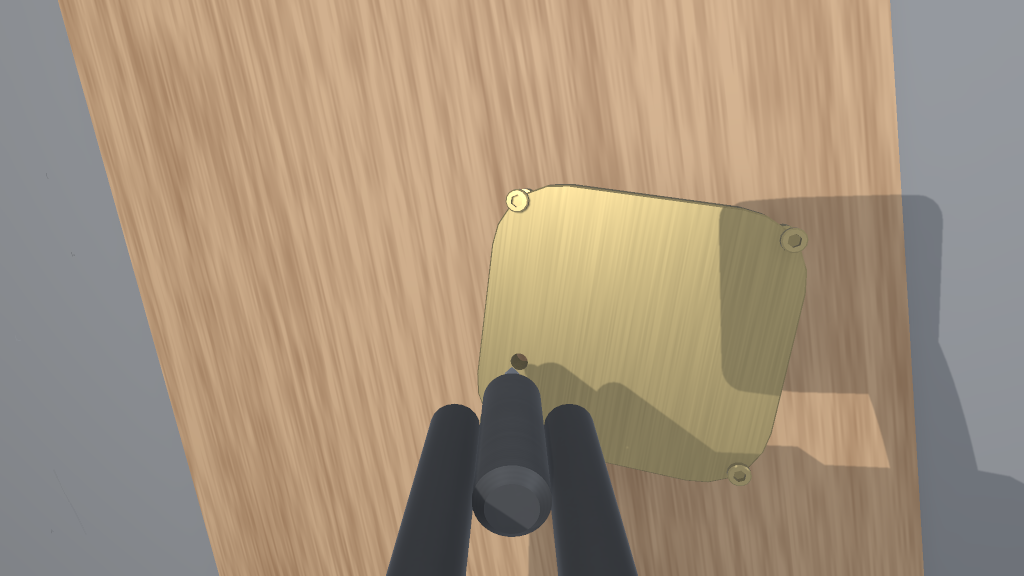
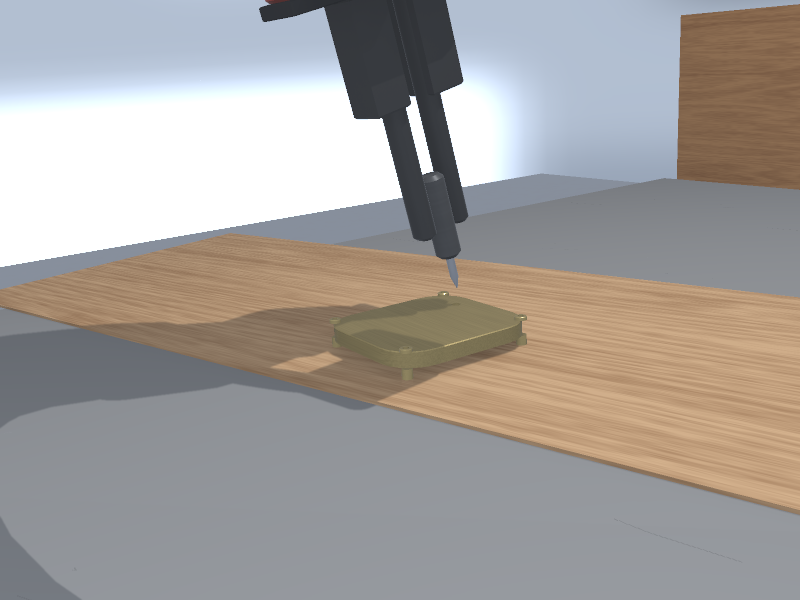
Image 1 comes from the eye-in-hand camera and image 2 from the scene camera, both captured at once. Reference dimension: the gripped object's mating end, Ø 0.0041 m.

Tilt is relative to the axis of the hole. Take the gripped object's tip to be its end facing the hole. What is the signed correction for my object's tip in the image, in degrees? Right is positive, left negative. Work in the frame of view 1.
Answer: 13°

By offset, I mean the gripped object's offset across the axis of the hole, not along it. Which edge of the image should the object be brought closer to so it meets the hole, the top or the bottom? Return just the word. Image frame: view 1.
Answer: bottom

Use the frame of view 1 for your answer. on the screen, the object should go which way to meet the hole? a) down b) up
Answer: a

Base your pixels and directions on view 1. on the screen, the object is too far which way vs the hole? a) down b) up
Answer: b

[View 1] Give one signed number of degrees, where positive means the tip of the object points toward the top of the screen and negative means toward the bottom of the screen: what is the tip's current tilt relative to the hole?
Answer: 2

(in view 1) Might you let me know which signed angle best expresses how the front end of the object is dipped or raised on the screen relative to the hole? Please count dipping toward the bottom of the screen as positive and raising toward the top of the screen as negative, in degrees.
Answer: -2°
